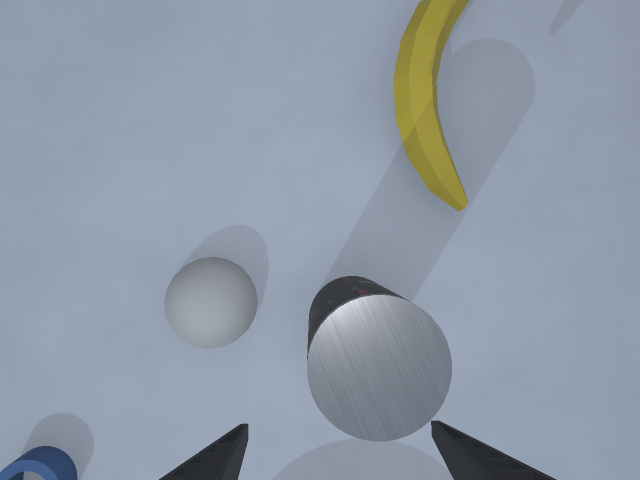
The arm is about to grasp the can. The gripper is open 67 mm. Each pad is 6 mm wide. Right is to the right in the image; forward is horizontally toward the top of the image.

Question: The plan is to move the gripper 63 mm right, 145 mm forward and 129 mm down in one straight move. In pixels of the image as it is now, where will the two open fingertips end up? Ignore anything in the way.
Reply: (368, 136) and (462, 136)

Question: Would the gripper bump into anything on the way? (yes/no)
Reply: no

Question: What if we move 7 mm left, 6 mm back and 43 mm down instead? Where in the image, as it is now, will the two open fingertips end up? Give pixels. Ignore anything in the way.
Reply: (247, 402) and (388, 399)

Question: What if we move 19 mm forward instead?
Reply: (248, 379) and (430, 376)
